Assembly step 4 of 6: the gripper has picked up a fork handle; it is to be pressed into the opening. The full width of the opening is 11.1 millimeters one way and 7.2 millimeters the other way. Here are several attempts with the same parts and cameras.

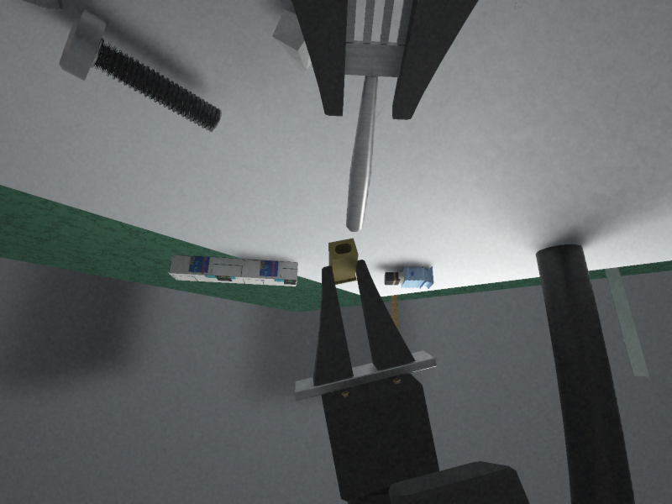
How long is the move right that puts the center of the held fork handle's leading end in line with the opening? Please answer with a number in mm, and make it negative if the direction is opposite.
-5.4

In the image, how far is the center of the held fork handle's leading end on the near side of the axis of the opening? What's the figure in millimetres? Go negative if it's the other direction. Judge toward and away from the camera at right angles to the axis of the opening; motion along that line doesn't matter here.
-0.7

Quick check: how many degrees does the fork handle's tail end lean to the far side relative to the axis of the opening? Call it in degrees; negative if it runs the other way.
3

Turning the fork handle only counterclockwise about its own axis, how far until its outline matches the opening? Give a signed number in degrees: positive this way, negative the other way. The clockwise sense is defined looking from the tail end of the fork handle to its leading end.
16

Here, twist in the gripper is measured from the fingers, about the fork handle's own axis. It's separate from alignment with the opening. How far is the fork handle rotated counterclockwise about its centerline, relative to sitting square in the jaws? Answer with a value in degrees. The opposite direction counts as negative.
0

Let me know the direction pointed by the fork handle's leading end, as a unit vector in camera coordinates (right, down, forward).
[-0.02, 0.52, 0.85]

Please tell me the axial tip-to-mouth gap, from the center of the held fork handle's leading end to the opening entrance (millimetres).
23.1

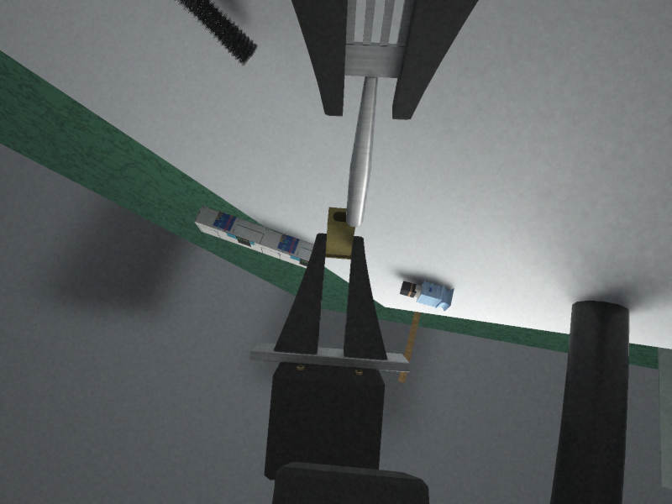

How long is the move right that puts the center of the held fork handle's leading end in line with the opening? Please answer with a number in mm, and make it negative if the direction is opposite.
-7.6

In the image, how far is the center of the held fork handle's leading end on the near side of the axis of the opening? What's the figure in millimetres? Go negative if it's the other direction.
4.5

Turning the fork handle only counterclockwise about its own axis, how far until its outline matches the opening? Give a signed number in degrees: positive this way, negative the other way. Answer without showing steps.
0

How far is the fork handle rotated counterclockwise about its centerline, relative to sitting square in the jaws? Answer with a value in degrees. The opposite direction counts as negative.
0

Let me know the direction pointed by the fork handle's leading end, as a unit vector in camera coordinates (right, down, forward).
[-0.02, 0.49, 0.87]

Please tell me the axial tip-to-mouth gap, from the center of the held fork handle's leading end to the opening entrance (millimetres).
0.4

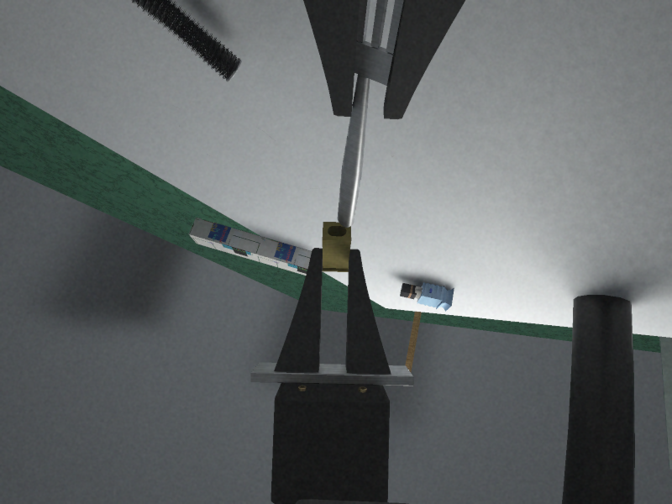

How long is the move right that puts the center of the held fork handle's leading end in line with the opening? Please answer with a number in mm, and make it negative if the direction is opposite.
-4.4

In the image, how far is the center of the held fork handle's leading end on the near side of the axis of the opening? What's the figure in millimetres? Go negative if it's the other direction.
-4.7

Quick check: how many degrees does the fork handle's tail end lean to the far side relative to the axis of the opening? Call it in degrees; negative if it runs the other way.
0

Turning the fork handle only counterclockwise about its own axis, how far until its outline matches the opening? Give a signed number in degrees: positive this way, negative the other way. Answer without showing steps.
30

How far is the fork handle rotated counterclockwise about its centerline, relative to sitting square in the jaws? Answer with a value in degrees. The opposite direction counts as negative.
-28

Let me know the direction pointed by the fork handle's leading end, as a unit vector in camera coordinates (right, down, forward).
[-0.05, 0.49, 0.87]

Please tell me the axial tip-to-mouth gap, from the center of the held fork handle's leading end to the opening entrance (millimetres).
0.9
